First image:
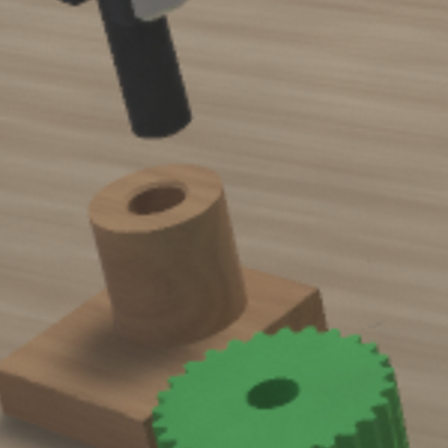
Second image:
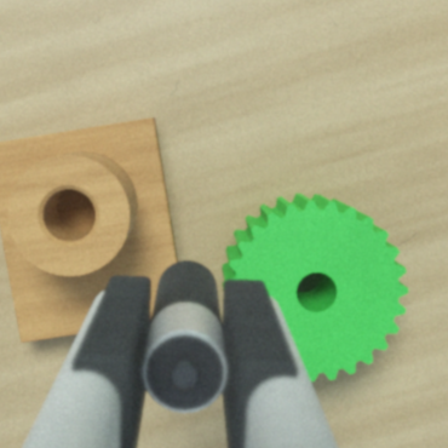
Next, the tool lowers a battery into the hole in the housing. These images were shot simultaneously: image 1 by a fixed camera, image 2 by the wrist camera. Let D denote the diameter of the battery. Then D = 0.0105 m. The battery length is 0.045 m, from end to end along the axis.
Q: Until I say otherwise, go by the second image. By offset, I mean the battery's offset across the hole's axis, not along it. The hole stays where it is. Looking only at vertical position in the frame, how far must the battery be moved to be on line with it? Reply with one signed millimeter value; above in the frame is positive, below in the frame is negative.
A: +10.1 mm
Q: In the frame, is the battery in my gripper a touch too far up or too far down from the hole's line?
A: down
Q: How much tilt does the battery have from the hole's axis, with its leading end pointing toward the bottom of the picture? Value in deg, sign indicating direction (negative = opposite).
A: -2.0
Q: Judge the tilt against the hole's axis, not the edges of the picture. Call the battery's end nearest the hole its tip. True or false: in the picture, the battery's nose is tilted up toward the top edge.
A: True
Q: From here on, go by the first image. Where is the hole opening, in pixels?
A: [155, 197]
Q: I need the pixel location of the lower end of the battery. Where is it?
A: [162, 125]
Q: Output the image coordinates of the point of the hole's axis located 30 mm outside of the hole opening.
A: [121, 51]
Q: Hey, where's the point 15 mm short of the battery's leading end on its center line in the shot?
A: [142, 47]
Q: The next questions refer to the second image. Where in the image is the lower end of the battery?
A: [187, 289]
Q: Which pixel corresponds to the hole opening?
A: [68, 215]
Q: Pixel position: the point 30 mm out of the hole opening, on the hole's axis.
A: [41, 234]
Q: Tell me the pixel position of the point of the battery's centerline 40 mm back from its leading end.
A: [185, 362]
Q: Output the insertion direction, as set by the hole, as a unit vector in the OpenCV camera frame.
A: [0.00, -0.11, 0.99]
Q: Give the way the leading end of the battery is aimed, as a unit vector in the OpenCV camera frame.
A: [0.00, -0.14, 0.99]
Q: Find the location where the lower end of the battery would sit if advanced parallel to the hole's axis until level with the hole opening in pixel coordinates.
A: [188, 264]
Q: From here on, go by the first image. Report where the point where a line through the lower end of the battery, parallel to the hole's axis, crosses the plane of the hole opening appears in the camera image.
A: [193, 258]
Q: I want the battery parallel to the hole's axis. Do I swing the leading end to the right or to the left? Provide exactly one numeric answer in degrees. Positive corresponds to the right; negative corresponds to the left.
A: -1.7
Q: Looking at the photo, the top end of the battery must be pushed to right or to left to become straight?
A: right
